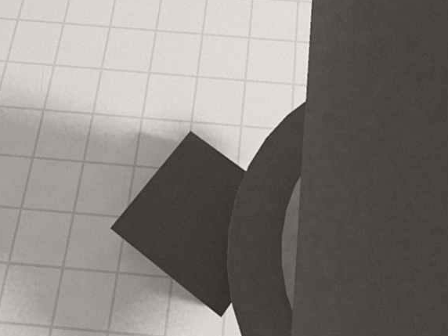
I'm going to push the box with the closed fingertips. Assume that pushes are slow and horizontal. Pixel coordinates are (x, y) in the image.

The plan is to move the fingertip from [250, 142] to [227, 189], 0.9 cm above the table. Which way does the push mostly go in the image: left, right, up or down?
down

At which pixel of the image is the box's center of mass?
[207, 221]

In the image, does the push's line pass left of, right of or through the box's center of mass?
Through it

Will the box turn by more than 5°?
No
